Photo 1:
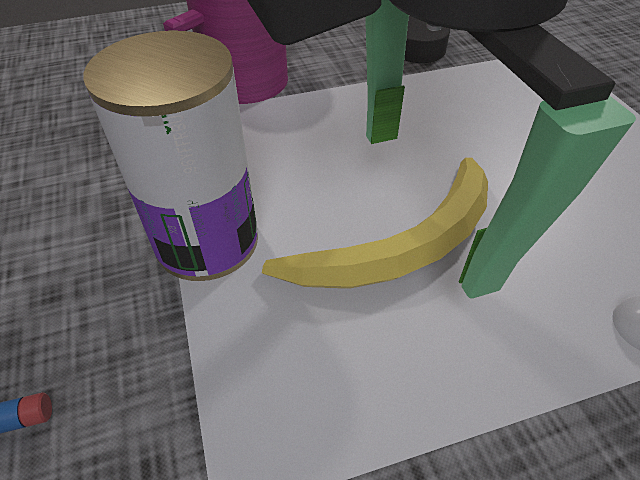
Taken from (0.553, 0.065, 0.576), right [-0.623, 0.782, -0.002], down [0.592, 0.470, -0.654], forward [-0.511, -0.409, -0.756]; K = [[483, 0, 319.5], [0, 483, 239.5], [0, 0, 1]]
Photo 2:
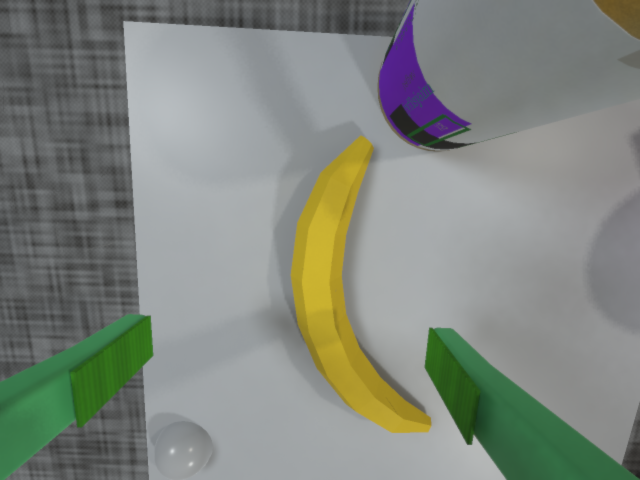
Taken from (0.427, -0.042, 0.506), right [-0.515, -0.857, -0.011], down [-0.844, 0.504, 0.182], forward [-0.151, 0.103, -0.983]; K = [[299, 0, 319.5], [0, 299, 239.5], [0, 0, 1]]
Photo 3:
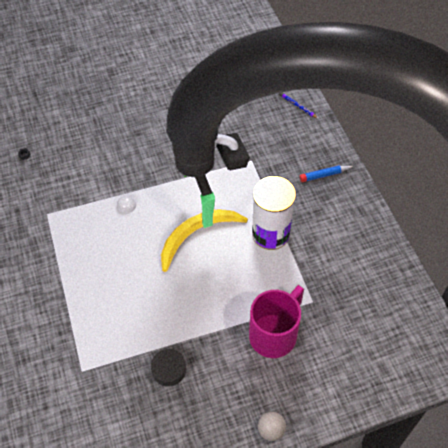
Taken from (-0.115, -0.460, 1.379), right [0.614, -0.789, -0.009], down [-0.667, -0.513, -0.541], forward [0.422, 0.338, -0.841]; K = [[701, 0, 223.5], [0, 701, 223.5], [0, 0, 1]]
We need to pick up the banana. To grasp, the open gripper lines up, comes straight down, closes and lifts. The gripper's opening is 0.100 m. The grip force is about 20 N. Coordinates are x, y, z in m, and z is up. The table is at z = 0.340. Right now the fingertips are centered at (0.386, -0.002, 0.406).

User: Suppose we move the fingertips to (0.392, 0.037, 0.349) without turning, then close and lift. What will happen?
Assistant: A finger hits the banana on the way in.

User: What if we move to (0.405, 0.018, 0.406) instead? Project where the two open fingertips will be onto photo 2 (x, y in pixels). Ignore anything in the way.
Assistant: (76, 319) and (352, 331)

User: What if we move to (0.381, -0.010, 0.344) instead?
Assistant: (229, 280) and (405, 288)

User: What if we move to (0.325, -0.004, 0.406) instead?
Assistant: (248, 454) and (501, 466)
